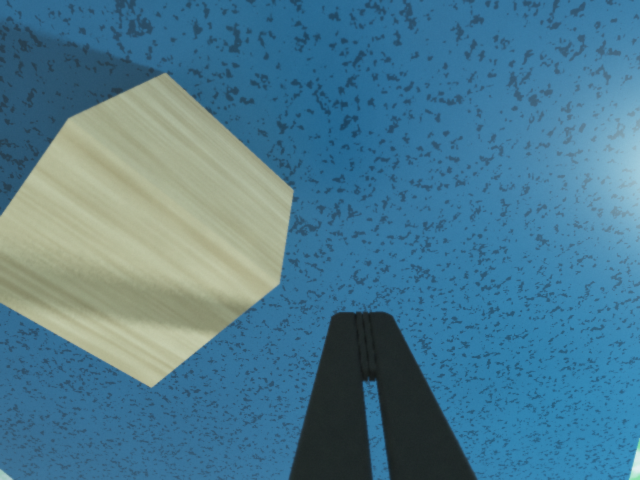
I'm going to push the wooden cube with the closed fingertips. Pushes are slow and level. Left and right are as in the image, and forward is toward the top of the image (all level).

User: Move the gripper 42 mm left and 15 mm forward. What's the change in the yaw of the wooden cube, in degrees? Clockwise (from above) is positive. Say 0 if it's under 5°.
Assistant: 0
